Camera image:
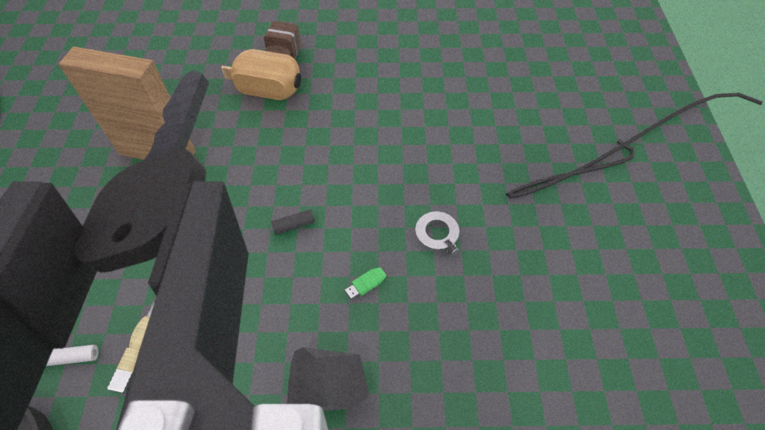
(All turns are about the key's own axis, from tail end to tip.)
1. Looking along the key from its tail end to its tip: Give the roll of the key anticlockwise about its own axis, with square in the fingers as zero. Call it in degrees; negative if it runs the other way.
23
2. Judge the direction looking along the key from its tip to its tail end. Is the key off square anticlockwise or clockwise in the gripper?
clockwise
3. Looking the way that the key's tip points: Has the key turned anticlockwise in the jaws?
yes
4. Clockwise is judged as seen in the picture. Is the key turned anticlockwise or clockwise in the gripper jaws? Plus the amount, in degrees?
23° anticlockwise
